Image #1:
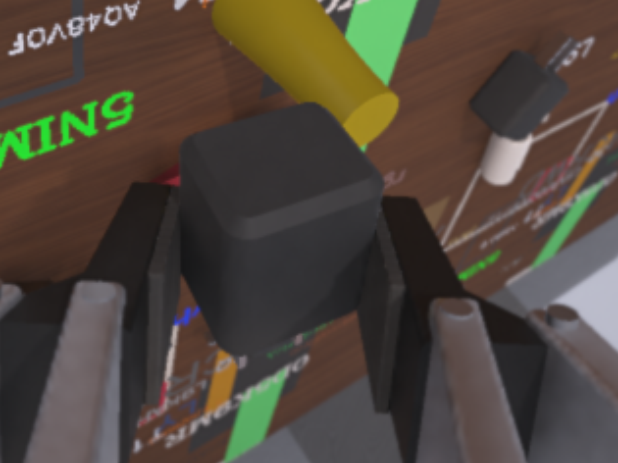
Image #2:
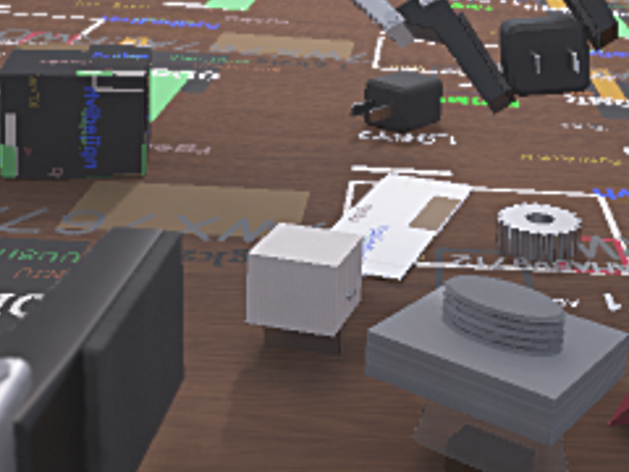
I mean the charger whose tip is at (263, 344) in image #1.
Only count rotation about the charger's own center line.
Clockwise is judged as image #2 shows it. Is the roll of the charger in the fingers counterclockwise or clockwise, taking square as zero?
Clockwise
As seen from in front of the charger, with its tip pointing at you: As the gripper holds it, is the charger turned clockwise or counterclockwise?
Clockwise
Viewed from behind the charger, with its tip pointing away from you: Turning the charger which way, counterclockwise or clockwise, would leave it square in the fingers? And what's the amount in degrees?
Clockwise, 28 degrees
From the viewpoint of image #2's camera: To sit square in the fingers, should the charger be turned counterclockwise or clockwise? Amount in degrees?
Counterclockwise, 28 degrees
